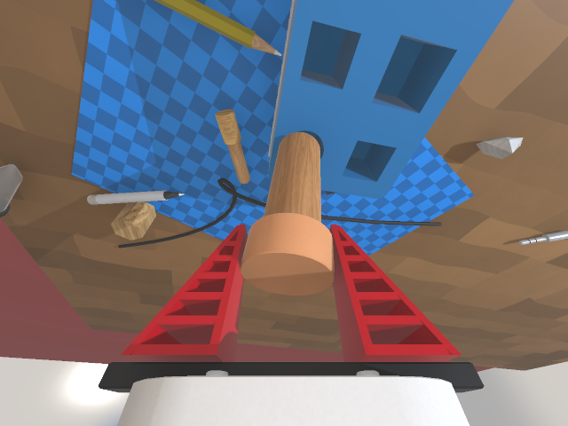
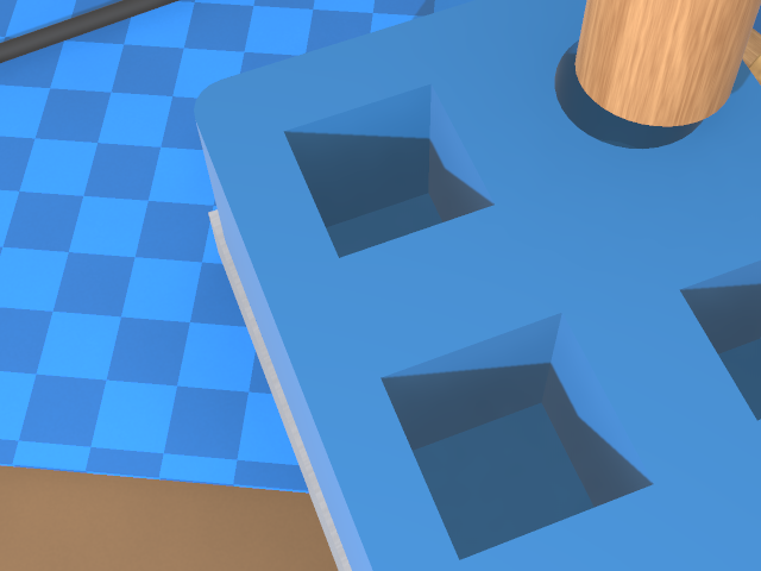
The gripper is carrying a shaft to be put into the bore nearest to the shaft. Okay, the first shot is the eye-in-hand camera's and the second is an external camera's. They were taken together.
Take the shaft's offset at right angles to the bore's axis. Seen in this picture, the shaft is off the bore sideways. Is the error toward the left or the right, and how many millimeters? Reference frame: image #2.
Toward the right, 3 mm
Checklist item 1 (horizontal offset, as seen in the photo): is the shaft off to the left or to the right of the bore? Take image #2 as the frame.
Right
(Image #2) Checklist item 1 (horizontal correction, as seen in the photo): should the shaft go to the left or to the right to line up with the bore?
Left
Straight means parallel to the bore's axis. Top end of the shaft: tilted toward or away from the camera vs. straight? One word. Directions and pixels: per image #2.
away
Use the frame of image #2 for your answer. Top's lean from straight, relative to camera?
8.0° away from the camera.
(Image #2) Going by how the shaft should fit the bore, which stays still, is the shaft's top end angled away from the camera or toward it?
The top end is angled 8.0 degrees away from the camera.
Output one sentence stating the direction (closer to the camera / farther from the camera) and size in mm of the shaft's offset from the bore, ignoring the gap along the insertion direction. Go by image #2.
The shaft is 2 mm farther from the camera.
